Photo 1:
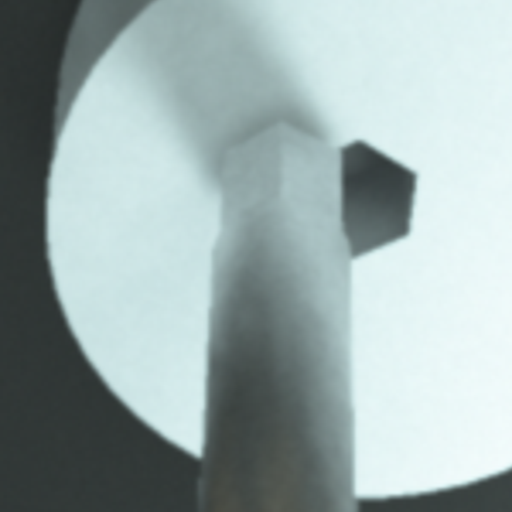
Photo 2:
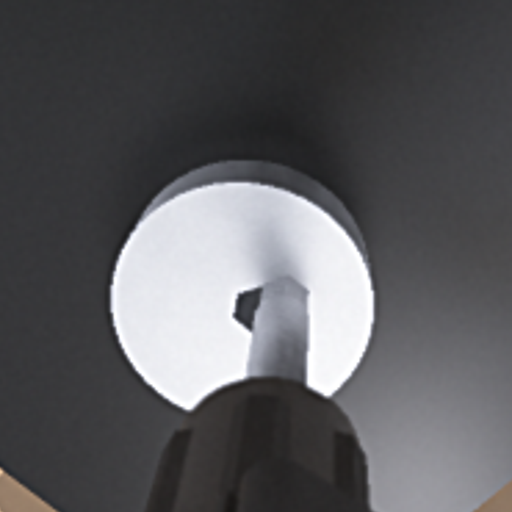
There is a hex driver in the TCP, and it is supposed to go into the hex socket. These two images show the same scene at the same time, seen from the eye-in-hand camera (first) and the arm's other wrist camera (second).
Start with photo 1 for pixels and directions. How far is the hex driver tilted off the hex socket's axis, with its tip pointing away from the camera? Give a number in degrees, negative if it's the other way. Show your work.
If it were straight, the hex driver would be seen about 31° from end-on
It's seen about 32° from end-on
Its rear end leans 32 - 31 = 1° away from the camera, so its tip points towards the camera
=> -1

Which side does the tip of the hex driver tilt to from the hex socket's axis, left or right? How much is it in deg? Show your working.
Tip at (282, 177)
30 mm back along its center line: (278, 451)
If it were straight, that would be at (289, 445)
The difference has a component of 11.6 px left
At about 16.88 px/mm, that's 11.6 / 16.88 = 0.7 mm
Its rear end leans asin(0.7 / 30) = 1° that way, so its tip points right
=> right, 1 deg

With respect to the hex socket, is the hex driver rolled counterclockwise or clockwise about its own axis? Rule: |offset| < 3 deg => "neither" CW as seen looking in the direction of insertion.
counterclockwise

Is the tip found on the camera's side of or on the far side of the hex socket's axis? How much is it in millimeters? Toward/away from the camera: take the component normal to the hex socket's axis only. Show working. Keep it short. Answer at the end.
Photo 1: tip at (282, 177), hex socket at (353, 201)
Photo 2: tip at (284, 298), hex socket at (258, 310)
Let g be the gap along the axis, d the offset away from photo 1's camera, and s the offset to the right in photo 1
s ≈ -4.7 mm
In photo 1 it looks -2.0 mm out along the axis: 0.52 g + 0.85 d + 0.02 s = -2.0
In photo 2 it looks -2.8 mm out along the axis: 0.42 g - 0.39 d + 0.82 s = -2.8
Solving: g = 0.3 mm, d = -2.4 mm
=> camera's side, 2.4 mm

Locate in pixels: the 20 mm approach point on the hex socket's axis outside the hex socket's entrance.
(364, 373)

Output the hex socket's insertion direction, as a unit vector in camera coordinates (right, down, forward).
[0.02, -0.72, 0.70]

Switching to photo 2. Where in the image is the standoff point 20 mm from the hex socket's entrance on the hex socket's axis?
(249, 363)

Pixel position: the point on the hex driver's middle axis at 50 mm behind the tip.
(268, 449)

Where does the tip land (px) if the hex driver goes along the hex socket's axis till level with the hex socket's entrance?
(285, 297)

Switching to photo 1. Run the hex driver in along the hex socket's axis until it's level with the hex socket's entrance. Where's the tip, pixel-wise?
(282, 175)

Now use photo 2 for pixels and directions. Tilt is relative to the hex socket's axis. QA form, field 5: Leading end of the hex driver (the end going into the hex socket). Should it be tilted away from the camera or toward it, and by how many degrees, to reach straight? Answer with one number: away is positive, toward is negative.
-2°
